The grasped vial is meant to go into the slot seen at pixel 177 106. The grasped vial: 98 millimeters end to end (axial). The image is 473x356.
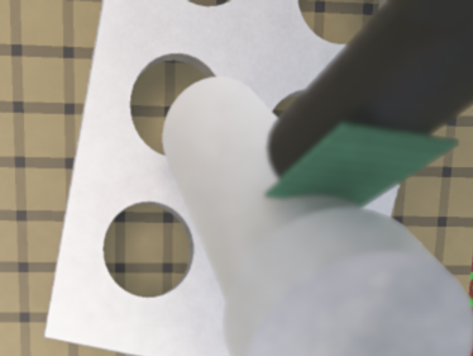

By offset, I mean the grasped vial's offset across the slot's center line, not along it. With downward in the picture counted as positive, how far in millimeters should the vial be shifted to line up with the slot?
-12.1 mm

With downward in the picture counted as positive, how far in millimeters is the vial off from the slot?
+12.1 mm

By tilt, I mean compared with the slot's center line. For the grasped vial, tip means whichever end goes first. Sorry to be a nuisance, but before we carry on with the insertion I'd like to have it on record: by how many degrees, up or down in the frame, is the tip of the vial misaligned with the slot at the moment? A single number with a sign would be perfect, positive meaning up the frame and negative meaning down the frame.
+26°

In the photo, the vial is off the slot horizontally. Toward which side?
The right side
